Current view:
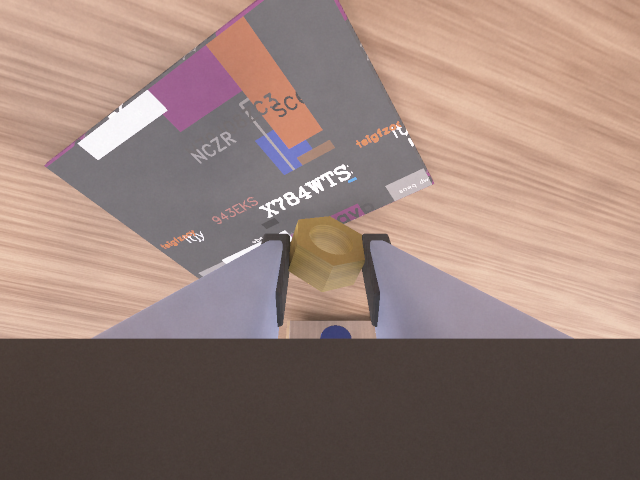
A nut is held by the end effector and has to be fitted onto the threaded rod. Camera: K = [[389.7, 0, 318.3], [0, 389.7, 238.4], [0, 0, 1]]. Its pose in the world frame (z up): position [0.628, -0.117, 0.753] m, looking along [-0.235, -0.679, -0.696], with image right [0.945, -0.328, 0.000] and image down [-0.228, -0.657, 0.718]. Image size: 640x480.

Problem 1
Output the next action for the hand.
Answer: Tilt the nut's back end 16.8 degrees left and 9.1 degrees toward the camera, pivoting on its leading end. Move the nut 5.8 mm right. Then push it straight on.

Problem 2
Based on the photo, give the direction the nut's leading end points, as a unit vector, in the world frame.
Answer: [-0.59, -0.80, 0.14]

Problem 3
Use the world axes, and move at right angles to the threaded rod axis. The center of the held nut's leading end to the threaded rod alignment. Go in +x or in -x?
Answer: +x

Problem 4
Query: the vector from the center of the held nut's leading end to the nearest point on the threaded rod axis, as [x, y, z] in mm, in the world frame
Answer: [5.4, -1.9, 0.8]

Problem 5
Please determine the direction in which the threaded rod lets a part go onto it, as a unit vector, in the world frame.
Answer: [-0.33, -0.94, 0.00]

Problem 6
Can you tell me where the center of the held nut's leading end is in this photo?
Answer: [320, 265]

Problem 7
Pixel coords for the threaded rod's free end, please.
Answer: [335, 338]

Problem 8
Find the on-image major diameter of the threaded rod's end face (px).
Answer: 32

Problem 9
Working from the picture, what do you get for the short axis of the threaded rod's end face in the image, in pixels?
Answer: 28

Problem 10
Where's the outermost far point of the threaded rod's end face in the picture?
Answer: [336, 324]

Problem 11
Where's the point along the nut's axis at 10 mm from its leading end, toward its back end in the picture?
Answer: [331, 239]

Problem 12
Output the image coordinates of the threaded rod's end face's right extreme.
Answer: [351, 339]

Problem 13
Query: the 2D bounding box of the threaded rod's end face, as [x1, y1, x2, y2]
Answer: [320, 324, 351, 352]

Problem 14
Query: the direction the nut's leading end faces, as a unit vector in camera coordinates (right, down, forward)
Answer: [-0.29, 0.76, 0.58]

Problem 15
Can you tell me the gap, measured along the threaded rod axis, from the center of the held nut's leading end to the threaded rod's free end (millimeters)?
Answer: 40.2

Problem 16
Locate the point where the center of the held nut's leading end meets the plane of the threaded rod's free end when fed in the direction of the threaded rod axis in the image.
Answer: [320, 336]

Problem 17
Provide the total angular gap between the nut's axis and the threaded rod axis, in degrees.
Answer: 19.0
